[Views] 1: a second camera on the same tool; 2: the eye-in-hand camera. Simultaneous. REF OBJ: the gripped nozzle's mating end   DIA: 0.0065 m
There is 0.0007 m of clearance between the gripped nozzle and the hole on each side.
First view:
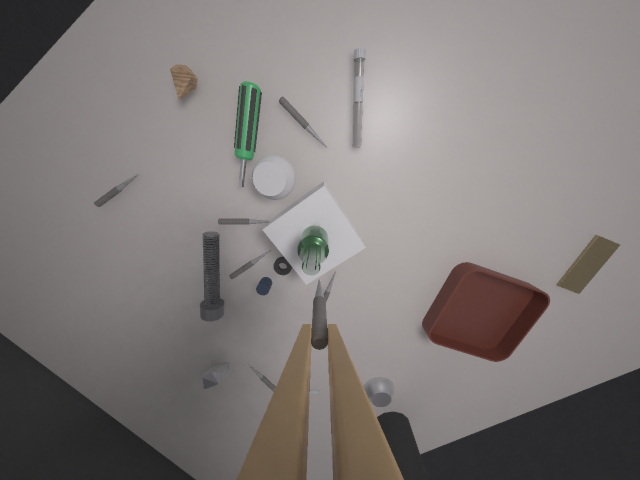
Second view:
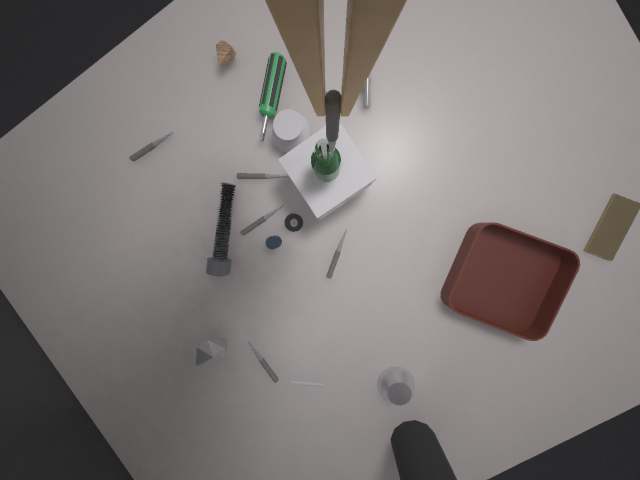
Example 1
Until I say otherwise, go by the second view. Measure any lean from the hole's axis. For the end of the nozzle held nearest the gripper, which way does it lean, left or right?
right
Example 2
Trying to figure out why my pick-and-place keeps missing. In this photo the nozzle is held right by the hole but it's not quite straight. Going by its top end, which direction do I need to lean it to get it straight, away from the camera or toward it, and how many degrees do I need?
Toward the camera, 5°
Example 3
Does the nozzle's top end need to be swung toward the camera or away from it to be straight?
The top end needs to be swung toward the camera.
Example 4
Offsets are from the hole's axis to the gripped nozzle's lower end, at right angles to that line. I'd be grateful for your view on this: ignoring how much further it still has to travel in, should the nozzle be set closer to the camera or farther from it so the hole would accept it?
farther
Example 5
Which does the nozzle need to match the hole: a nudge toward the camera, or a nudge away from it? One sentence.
It needs a nudge away from the camera.
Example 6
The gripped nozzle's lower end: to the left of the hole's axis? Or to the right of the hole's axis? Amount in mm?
Right, 5.3 mm
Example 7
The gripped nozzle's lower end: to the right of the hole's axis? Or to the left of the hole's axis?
Right
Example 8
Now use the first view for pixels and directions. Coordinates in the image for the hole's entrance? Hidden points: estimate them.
(311, 267)
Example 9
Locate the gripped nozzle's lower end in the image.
(319, 280)
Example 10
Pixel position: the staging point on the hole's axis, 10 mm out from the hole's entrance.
(310, 273)
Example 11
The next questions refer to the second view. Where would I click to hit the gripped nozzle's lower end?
(331, 155)
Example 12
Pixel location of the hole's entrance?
(324, 147)
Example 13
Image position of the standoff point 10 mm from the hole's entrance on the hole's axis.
(323, 143)
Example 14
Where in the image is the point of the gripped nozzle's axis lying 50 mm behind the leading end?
(332, 120)
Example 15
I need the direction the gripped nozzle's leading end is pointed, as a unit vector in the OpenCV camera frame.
[0.03, 0.01, 1.00]
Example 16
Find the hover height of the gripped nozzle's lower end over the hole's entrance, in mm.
6.0 mm
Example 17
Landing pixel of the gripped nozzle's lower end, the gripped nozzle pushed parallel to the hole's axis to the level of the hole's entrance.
(331, 157)
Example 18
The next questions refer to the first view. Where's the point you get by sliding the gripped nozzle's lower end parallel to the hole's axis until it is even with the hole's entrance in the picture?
(319, 276)
